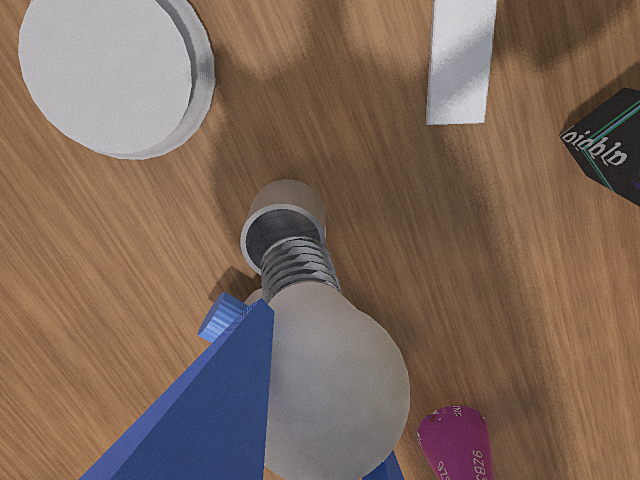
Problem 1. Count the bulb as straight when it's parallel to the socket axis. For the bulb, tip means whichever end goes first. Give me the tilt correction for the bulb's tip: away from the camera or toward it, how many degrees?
Away from the camera, 10°
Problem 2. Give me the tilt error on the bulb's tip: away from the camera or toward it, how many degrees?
Toward the camera, 10°
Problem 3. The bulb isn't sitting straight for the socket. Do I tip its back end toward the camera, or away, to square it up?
Toward
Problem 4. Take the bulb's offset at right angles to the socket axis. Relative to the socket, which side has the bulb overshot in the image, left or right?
Right
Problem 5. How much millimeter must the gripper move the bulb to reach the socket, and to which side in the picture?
5.2 mm to the left
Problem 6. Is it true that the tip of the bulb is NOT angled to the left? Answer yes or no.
no
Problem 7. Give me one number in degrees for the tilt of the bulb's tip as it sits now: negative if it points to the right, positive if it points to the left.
+11°
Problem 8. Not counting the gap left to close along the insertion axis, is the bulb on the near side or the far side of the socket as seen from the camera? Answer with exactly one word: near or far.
far
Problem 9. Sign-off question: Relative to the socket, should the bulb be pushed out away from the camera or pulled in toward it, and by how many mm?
In toward the camera, 4.9 mm
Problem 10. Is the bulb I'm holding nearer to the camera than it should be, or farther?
It's farther than it should be.
